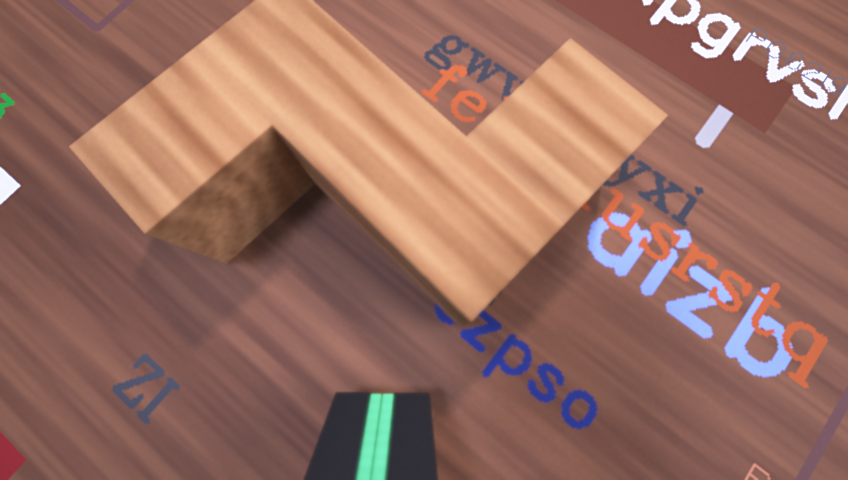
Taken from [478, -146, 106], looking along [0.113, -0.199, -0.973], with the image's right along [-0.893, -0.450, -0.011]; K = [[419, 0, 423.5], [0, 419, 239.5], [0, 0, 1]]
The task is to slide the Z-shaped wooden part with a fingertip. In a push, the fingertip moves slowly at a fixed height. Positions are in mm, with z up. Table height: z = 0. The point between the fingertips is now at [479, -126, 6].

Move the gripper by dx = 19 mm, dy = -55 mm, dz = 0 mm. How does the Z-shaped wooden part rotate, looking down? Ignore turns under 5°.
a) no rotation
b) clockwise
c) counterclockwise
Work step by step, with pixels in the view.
The push goes from [383, 419] to [418, 175].
In the view, it goes mostly up.
The center of mass is at [378, 164]. Projected to the push's height, it's at [382, 180].
The push's line passes right of the center of mass.
Pushing up, right of the center of mass, turns it counterclockwise.
Answer: c

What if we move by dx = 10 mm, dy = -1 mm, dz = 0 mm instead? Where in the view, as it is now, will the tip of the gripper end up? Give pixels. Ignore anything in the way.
[345, 391]
